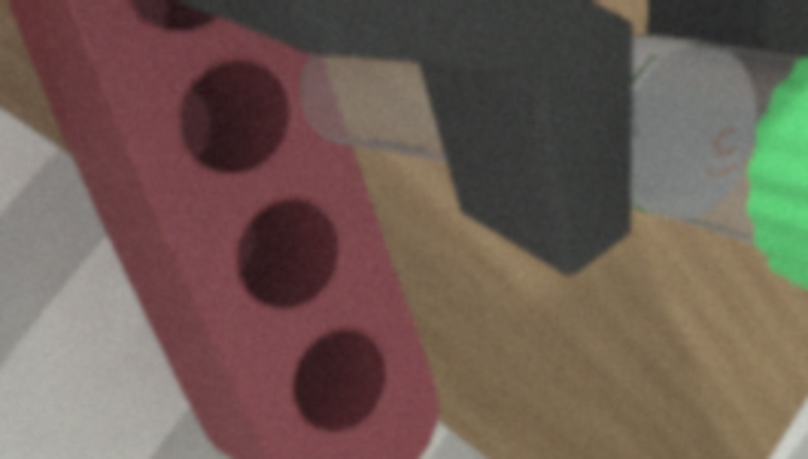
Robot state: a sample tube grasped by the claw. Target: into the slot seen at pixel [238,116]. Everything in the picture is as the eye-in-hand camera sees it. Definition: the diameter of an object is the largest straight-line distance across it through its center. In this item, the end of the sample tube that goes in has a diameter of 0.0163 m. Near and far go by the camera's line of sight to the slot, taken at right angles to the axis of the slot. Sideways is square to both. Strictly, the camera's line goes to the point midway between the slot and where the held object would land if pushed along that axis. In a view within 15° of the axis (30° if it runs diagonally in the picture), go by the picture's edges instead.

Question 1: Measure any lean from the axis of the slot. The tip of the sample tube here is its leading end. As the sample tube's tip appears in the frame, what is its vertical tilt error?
Tip tilted up
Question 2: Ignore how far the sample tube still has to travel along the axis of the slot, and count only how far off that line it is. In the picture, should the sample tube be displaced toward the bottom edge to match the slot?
Yes
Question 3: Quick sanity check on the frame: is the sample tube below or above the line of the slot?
Above
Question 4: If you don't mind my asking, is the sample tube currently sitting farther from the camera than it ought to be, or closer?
farther
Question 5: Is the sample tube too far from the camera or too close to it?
Too far from the camera, by 9 mm.
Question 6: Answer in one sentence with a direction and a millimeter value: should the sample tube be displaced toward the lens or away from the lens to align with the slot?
It should be displaced 9 mm toward the lens.
